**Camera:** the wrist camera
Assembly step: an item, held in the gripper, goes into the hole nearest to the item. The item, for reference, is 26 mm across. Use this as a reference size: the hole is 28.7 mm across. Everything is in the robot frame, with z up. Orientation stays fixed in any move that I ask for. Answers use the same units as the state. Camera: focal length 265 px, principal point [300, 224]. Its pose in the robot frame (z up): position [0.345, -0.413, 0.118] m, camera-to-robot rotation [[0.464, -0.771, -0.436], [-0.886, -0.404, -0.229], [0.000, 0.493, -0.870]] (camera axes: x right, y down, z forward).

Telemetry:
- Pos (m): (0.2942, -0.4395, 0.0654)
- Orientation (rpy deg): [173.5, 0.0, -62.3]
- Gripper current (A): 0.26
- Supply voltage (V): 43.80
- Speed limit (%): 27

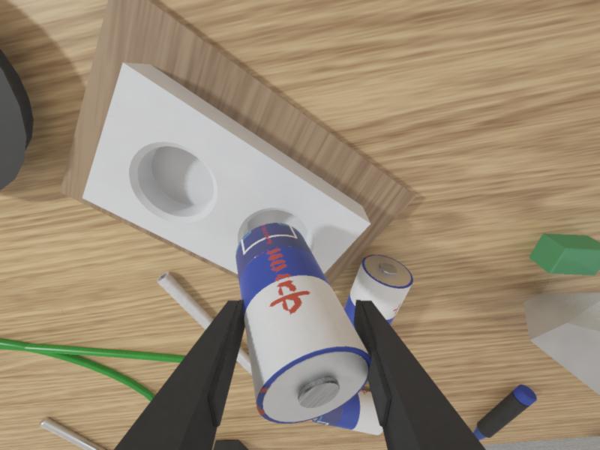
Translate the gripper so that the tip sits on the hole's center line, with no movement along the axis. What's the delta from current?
(-0.0045, -0.0025, 0.0000)
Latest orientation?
[173.5, 0.0, -62.3]
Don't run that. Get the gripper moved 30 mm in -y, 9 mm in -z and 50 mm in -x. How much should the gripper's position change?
(-0.0500, -0.0300, -0.0090)
